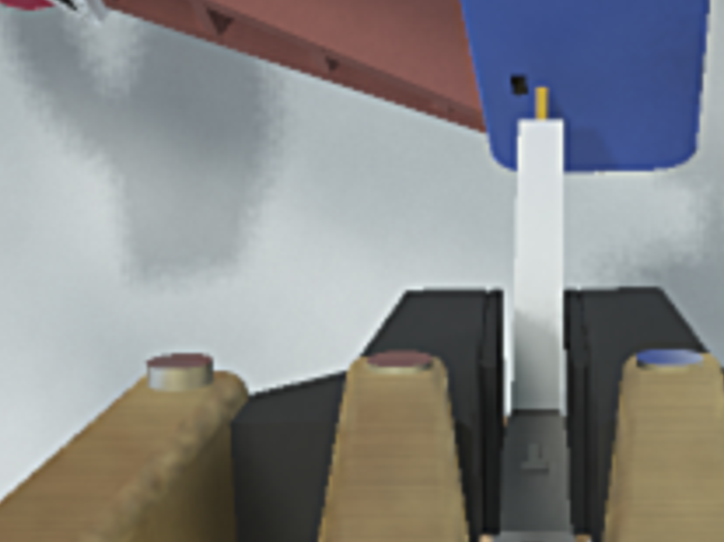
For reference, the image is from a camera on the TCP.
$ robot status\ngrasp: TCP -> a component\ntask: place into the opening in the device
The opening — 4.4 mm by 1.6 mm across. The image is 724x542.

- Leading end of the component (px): (542, 98)
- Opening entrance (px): (519, 84)
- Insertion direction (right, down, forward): [0.01, -0.95, 0.32]
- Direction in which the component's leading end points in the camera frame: [0.03, -0.86, 0.50]
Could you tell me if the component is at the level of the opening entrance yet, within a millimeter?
Yes
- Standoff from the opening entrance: 1 mm
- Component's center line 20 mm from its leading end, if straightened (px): (542, 276)
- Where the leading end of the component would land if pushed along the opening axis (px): (542, 93)
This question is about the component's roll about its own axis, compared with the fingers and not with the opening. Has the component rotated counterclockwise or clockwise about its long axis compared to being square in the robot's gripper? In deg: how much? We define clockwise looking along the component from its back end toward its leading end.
Unclear from this view: somewhere between 12.0 degrees clockwise and 32.0 degrees counterclockwise. A closer look or another angle would help.
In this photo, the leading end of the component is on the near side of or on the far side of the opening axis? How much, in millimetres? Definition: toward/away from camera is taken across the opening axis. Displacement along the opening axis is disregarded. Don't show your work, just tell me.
2 mm to the far side
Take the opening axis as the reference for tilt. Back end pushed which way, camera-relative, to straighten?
Away from the camera.
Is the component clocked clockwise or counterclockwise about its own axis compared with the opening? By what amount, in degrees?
Can't tell exactly from this view: probably between 32.0 degrees clockwise and 13.0 degrees counterclockwise. I'd look again from closer, or from another side.
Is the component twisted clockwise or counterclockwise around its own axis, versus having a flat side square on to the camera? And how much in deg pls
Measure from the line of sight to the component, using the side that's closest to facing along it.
Hard to tell from this view: probably between 23.0 degrees clockwise and 21.0 degrees counterclockwise. A closer look or another angle would help.
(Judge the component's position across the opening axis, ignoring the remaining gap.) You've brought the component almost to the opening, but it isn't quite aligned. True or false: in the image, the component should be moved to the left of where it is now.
True
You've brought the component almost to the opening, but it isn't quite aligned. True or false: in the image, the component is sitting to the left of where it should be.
False
